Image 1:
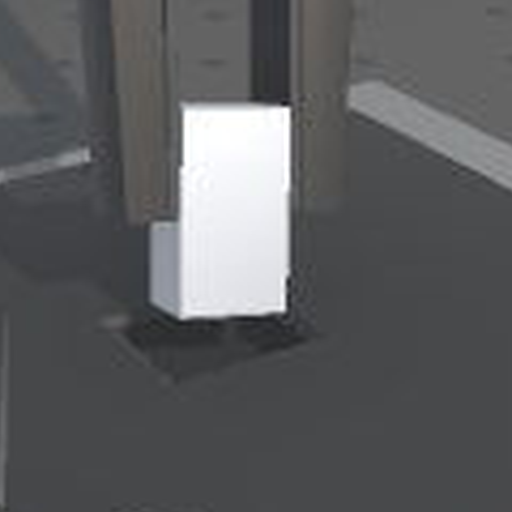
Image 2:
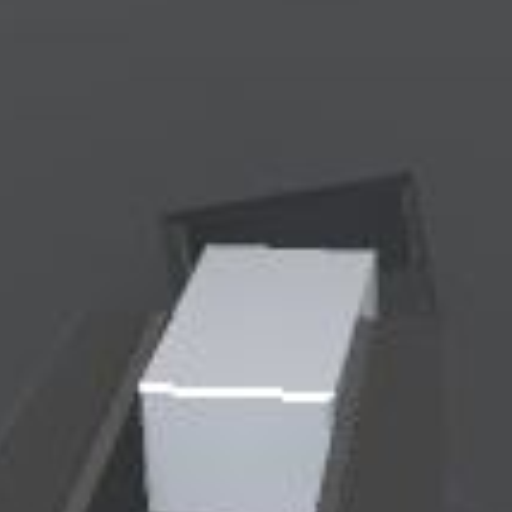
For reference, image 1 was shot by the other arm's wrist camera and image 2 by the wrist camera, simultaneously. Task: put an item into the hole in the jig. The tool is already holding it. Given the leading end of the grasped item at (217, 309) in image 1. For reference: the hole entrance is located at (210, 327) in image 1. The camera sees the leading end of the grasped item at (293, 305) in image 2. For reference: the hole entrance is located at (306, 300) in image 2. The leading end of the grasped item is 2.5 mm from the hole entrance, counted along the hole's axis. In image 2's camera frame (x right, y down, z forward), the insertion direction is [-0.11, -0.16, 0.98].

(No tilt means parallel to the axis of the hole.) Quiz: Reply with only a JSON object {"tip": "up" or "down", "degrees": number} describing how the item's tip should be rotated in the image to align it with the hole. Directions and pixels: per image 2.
{"tip": "down", "degrees": 16}
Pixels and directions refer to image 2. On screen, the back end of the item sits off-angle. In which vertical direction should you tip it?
Up
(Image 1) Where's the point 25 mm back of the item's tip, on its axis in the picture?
(221, 117)
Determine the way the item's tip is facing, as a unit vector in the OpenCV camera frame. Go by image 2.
[0.03, -0.43, 0.90]
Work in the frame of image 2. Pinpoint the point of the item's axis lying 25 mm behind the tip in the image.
(242, 446)
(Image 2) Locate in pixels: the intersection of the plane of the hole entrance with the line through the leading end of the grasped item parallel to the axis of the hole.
(294, 301)
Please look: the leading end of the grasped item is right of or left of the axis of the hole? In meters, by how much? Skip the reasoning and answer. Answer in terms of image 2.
Left, 0.0011 m
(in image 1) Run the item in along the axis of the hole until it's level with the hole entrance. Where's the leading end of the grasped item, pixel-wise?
(217, 326)
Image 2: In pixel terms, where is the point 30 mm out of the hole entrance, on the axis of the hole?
(300, 364)
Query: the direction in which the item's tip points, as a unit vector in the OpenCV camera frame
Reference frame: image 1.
[-0.01, 0.99, 0.17]
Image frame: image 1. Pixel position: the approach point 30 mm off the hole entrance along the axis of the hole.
(207, 114)
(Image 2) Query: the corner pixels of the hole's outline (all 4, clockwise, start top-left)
(174, 226), (402, 187), (434, 372), (211, 412)
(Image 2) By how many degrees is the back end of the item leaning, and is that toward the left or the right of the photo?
8°, toward the left.
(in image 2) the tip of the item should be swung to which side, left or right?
left
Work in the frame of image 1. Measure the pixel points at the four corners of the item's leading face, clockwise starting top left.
(151, 304), (252, 299), (286, 314), (180, 320)
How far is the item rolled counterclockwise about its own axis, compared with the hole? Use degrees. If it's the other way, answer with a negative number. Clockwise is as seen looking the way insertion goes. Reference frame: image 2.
-10
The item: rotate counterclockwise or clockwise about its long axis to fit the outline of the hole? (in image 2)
Counterclockwise
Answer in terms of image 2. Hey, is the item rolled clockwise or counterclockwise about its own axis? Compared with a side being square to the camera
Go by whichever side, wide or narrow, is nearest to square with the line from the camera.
Counterclockwise
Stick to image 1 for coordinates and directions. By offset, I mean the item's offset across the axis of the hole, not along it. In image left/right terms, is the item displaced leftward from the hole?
No
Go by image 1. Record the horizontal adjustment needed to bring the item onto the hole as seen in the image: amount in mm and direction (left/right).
1.0 mm left
